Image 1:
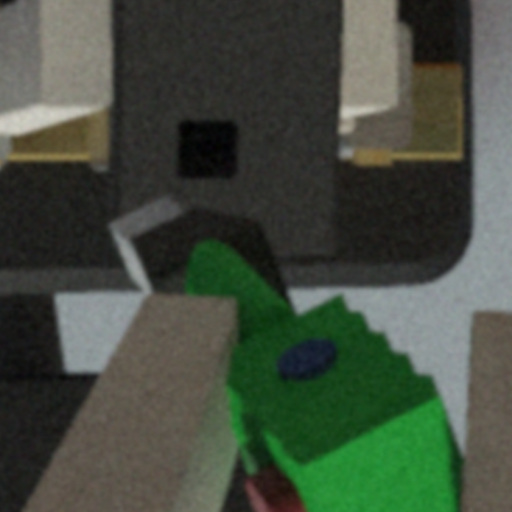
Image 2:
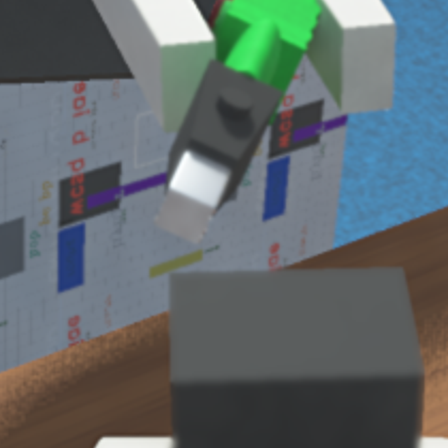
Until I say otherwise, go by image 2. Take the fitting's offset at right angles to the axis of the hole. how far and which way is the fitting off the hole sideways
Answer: 6 mm left
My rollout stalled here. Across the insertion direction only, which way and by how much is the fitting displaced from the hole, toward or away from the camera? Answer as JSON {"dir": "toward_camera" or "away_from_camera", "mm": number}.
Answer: {"dir": "away_from_camera", "mm": 1}
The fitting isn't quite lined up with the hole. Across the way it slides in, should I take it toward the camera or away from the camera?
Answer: toward
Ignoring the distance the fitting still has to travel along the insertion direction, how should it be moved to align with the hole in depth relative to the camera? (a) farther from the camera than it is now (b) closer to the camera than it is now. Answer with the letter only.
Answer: b
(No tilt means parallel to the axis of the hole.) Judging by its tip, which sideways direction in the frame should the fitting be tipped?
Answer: Right
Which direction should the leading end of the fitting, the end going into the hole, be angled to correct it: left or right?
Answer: right
